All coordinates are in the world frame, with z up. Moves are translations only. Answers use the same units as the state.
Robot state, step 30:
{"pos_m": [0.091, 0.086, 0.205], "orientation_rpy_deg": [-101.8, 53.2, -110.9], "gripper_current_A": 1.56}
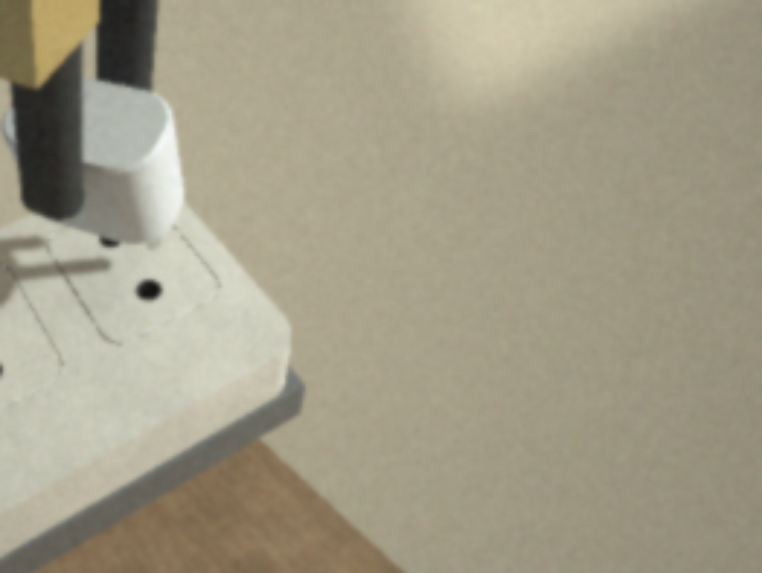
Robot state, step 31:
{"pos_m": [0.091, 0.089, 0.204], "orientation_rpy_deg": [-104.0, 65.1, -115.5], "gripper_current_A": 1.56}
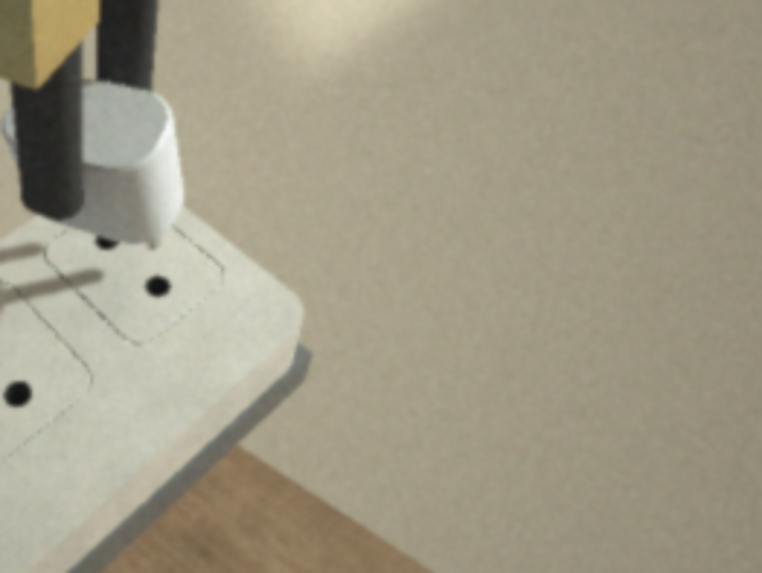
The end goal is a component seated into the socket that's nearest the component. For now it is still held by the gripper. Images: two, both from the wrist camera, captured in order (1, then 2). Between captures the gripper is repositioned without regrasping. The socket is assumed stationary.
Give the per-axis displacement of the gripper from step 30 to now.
[0.000, 0.003, -0.001]
